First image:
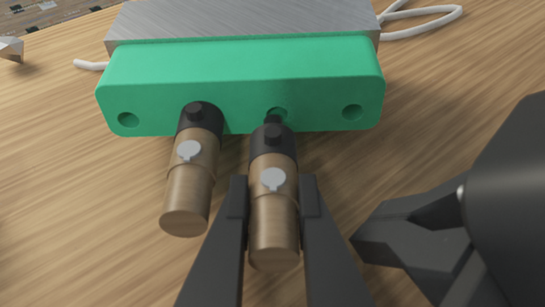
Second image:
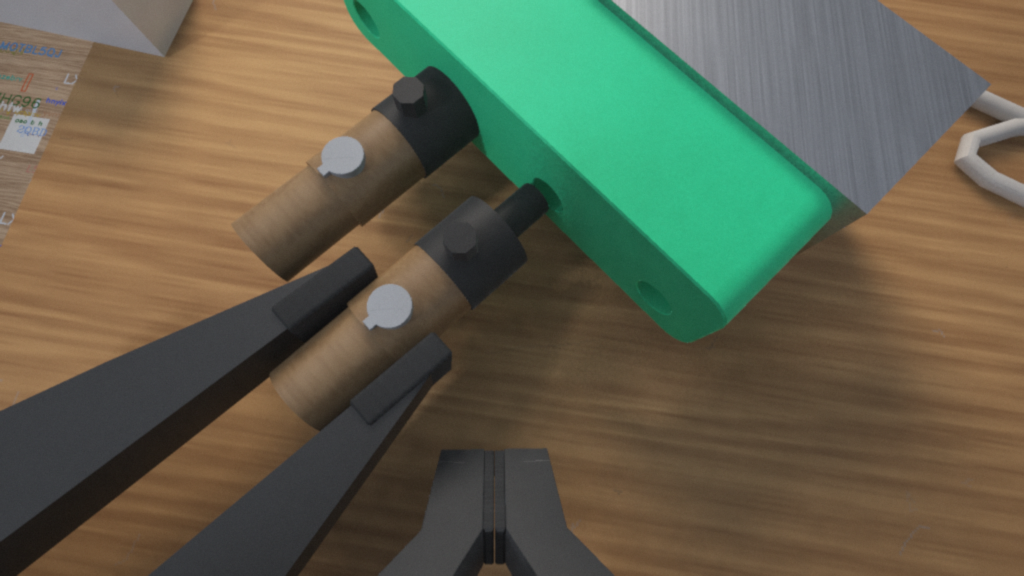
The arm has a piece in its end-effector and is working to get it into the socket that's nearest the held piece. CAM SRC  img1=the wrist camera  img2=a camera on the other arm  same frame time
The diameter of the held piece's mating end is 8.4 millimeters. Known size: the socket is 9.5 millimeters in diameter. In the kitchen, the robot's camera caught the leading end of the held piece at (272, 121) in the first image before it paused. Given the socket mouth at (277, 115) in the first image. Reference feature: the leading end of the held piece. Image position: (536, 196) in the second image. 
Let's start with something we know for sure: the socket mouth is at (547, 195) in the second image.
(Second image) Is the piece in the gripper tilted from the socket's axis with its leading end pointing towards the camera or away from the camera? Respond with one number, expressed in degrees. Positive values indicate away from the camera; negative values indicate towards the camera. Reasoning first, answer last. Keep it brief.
If it were straight, the piece would be seen about 71° from end-on
It's seen about 71° from end-on
Its back end leans 71 - 71 = 0°
Answer: 0

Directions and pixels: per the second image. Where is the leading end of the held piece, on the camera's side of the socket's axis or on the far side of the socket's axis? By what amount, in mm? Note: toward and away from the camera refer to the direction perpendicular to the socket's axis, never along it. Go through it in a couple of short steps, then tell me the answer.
The second image: leading end at (536, 196), socket at (547, 195)
The first image: leading end at (272, 121), socket at (277, 115)
Let g be the gap along the axis, d the offset away from the second image's camera, and s the offset downward in the second image
s ≈ -1.3 mm
In the second image it looks 2.1 mm out along the axis: 0.94 g + 0.35 d = 2.1
In the first image it looks 2.4 mm out along the axis: 0.65 g + 0.73 d + 0.21 s = 2.4
Solving: g = 1.3 mm, d = 2.5 mm
Answer: far side, 2.5 mm

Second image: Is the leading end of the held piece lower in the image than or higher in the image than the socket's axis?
higher

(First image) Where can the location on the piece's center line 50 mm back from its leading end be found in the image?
(273, 213)

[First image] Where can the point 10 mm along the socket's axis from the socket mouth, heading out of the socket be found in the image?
(277, 130)

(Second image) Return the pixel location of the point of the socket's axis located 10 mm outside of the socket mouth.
(515, 222)

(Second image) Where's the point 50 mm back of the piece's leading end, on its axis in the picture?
(369, 341)

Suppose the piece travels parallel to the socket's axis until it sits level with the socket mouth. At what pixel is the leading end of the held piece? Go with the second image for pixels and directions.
(540, 193)

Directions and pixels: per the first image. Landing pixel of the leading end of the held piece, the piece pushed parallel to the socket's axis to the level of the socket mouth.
(272, 119)

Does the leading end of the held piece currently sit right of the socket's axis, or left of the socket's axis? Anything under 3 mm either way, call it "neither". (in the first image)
neither

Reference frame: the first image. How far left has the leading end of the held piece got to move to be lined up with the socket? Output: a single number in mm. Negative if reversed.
-1.9
